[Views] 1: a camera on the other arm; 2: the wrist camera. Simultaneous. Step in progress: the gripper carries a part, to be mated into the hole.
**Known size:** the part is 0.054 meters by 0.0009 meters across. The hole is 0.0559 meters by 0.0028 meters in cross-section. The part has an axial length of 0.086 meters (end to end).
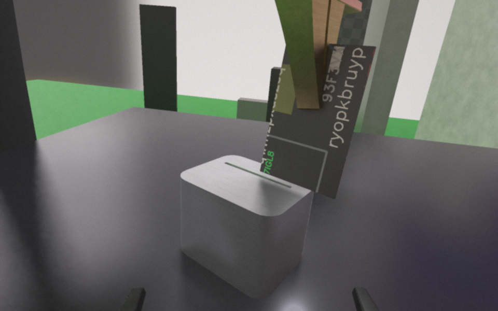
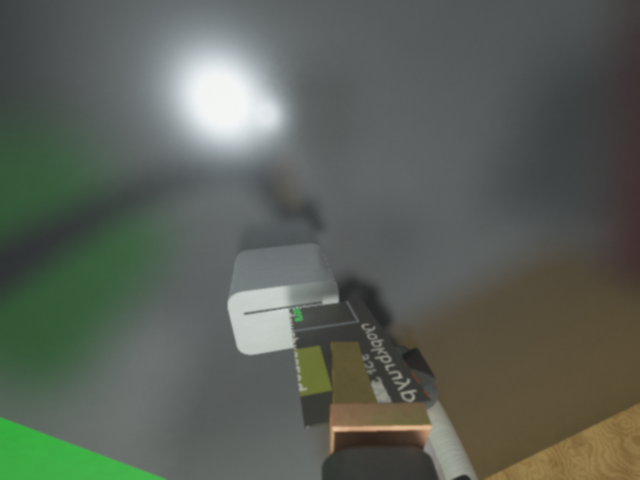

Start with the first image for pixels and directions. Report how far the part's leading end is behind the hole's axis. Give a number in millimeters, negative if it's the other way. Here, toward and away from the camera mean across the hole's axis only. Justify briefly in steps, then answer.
The first image: tip at [294, 184], hole at [255, 173]
The second image: tip at [326, 304], hole at [284, 308]
Let g be the gap along the axis, d the offset away from the first image's camera, and s the offset to the right in the first image
s ≈ 26.3 mm
In the first image it looks -4.0 mm out along the axis: 0.91 g + 0.41 d - 0.03 s = -4.0
In the second image it looks 1.6 mm out along the axis: 0.66 g - 0.65 d - 0.36 s = 1.6
Solving: g = 2.8 mm, d = -14.1 mm
Final answer: -14.1

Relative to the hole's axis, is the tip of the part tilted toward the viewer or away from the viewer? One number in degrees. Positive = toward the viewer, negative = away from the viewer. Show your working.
Tip at [294, 184]
30 mm back along its center line: [305, 138]
If it were straight, that would be at [301, 139]
The difference has a component of 2.3 px away from the viewer
At about 0.48 px/mm, that's 2.3 / 0.48 = 4.8 mm
Its rear end leans asin(4.8 / 30) = 9° that way, so its tip points toward the viewer
Final answer: +9

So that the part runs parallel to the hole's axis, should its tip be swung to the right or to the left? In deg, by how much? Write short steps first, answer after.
Tip at [294, 184]
30 mm back along its center line: [305, 138]
If it were straight, that would be at [301, 139]
The difference has a component of 4.5 px to the right
At about 1.67 px/mm, that's 4.5 / 1.67 = 2.7 mm
Its rear end leans asin(2.7 / 30) = 5° that way, so its tip points to the left
Final answer: 5° right
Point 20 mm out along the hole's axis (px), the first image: [258, 146]
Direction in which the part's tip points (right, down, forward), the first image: [-0.19, 0.96, 0.21]
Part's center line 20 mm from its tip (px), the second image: [332, 320]
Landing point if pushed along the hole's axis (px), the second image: [325, 301]
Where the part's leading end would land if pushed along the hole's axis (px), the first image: [293, 188]
